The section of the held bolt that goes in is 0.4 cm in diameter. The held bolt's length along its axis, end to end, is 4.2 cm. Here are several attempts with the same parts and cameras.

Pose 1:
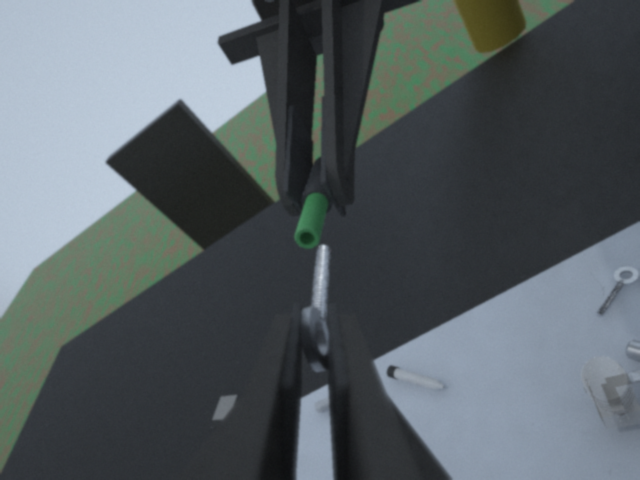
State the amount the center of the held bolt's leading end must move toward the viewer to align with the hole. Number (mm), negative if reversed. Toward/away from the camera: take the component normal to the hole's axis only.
1.9
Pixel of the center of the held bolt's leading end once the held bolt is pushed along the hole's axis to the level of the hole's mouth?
[324, 248]

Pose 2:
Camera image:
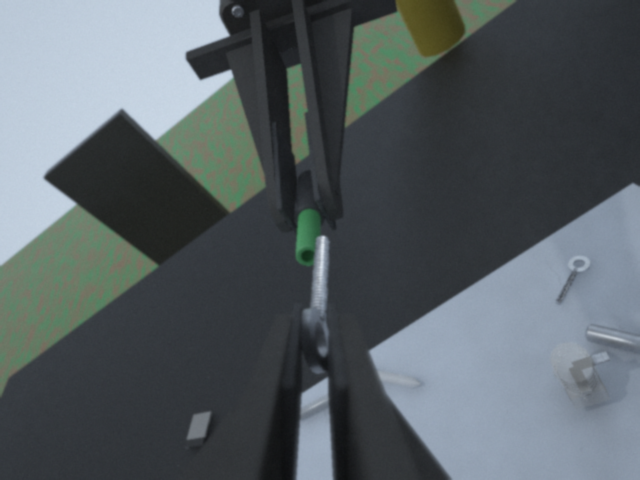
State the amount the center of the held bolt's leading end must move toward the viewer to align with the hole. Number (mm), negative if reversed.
-5.4
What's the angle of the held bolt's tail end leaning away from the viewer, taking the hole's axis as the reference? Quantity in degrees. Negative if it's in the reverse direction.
7
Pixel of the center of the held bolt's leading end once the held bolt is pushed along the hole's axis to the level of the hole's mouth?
[322, 240]

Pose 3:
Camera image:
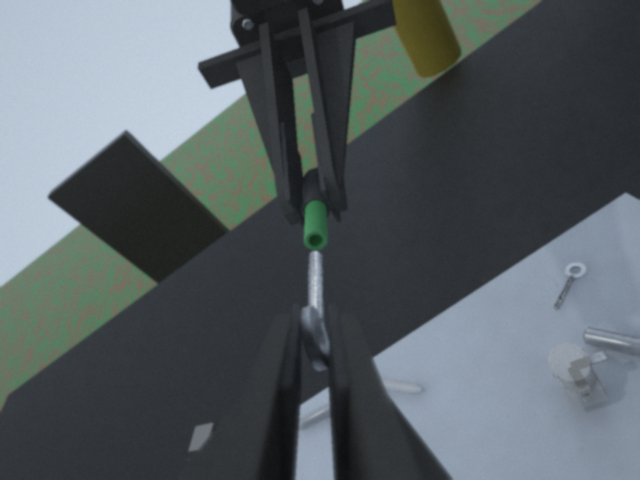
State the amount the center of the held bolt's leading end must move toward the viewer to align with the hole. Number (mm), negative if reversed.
0.0
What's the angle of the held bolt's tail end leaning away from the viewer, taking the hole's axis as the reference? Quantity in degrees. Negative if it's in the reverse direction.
0
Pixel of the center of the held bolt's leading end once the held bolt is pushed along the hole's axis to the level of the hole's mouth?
[315, 240]

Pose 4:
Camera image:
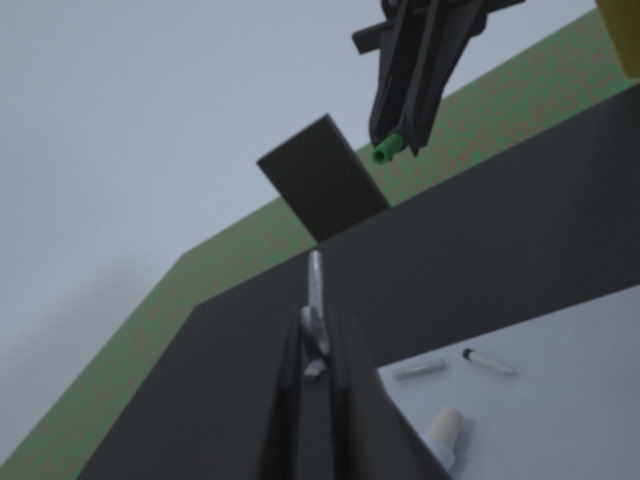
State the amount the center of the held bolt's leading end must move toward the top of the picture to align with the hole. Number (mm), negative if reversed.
8.8
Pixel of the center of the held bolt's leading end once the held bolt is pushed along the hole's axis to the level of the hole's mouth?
[388, 178]

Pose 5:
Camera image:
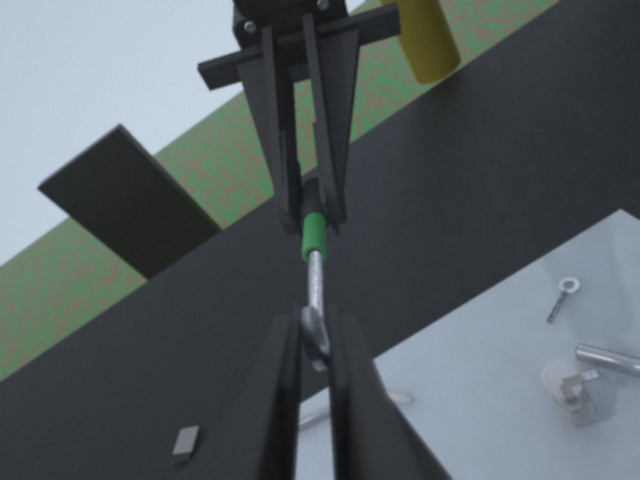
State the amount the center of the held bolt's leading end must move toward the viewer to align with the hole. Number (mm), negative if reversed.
-2.0
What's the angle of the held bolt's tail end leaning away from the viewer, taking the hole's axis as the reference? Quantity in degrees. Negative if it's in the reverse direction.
0
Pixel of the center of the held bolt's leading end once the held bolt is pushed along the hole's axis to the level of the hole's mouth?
[315, 249]
